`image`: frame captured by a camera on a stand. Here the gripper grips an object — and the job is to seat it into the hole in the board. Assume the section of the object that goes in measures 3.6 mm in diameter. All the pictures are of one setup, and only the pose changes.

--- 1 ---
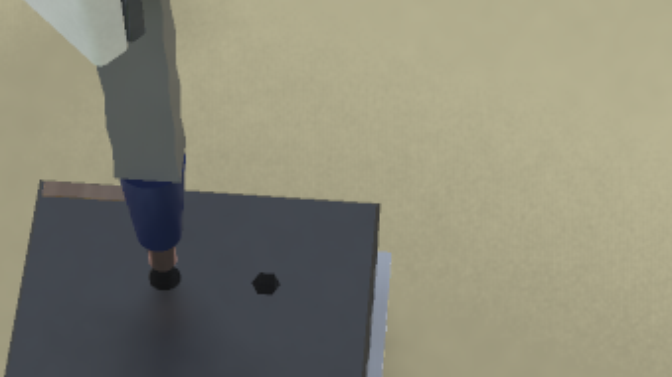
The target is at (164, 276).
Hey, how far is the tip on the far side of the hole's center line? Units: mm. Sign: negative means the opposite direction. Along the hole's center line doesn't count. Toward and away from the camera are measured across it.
0.0
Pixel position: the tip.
(163, 261)
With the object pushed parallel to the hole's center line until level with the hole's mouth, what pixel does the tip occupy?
(164, 276)
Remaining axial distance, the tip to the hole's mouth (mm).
3.6 mm

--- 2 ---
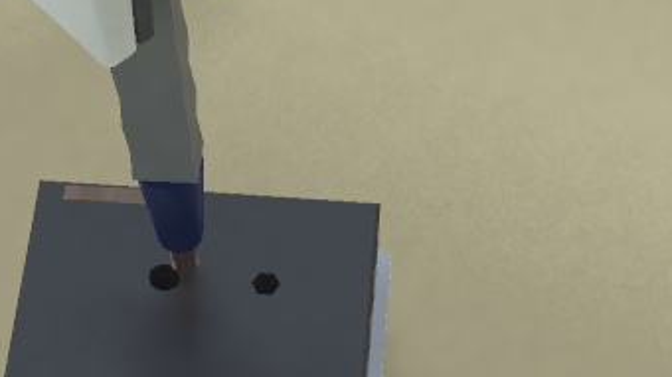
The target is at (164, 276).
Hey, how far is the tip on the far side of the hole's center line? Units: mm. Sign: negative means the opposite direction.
0.8
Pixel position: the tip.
(185, 263)
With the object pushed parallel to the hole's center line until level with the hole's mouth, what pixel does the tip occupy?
(186, 268)
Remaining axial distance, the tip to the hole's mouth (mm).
1.4 mm

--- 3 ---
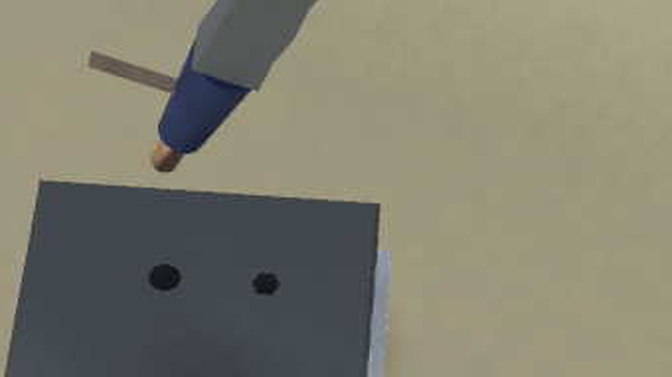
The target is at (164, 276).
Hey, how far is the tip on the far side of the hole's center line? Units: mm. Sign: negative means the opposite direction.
1.6
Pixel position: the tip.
(162, 161)
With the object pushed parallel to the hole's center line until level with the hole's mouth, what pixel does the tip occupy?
(174, 265)
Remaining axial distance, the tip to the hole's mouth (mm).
22.7 mm

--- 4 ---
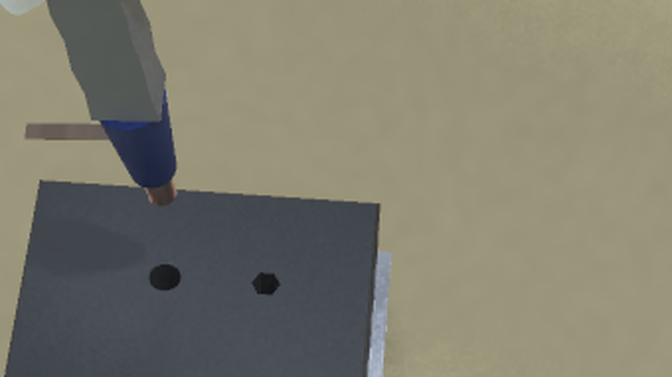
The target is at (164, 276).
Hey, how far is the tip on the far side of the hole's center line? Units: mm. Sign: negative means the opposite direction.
1.0
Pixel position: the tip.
(162, 194)
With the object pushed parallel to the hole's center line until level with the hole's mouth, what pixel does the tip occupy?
(171, 269)
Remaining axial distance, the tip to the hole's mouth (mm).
16.8 mm

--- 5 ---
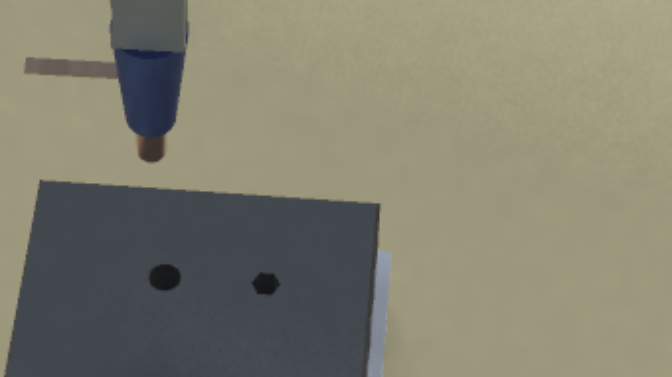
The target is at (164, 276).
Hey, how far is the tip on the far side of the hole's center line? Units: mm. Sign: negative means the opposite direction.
-1.2
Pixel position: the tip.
(151, 151)
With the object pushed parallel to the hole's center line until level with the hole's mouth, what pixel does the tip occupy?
(167, 283)
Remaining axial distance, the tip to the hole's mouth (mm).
28.7 mm

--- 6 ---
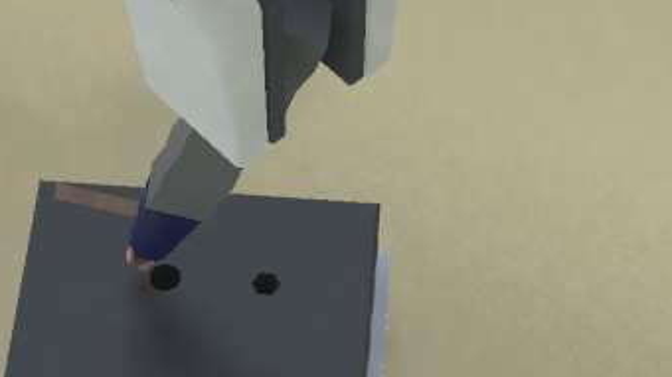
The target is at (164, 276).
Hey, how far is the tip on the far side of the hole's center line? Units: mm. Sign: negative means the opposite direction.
1.3
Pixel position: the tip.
(139, 258)
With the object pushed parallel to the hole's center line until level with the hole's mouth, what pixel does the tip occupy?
(140, 271)
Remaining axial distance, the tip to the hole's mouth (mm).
3.0 mm

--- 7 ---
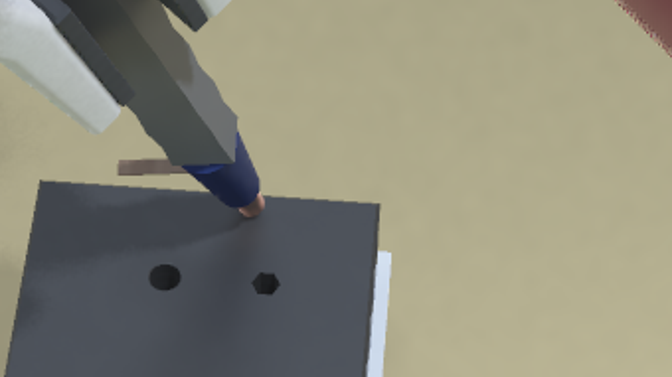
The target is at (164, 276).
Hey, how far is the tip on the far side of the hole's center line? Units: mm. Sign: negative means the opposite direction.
9.3
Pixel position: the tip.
(252, 205)
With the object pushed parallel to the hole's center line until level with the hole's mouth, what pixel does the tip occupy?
(252, 209)
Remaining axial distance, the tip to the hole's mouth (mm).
1.1 mm

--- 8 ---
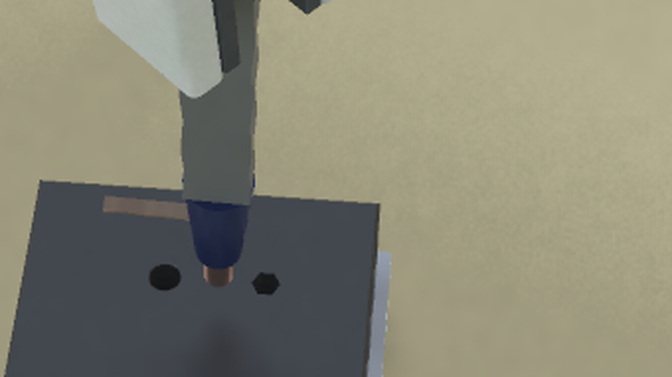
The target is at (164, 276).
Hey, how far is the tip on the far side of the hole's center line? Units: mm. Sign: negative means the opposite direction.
-5.4
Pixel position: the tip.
(218, 276)
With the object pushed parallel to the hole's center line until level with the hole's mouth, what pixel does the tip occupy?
(220, 306)
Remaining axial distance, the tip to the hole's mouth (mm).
7.2 mm
